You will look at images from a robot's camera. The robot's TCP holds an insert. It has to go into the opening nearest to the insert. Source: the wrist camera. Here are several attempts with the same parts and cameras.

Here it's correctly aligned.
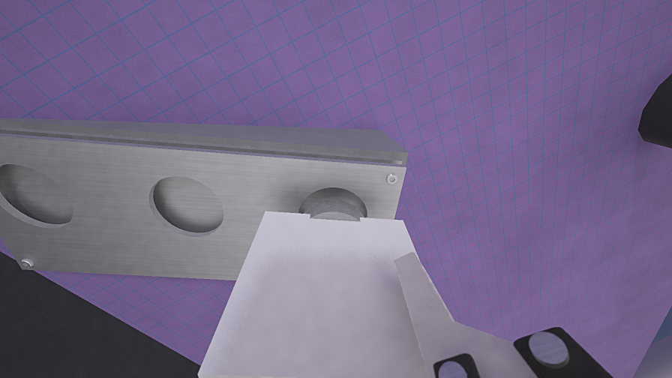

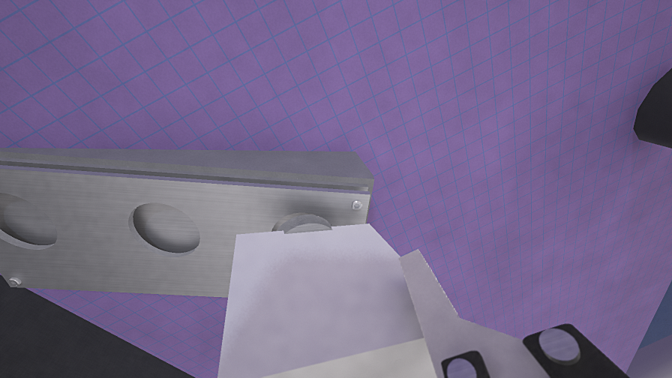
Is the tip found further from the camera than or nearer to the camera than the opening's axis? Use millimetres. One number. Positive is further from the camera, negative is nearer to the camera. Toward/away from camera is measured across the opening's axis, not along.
-6.1
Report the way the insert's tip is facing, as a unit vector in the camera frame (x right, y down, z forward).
[-0.29, -0.31, 0.91]
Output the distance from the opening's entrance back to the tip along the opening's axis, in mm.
9.5 mm
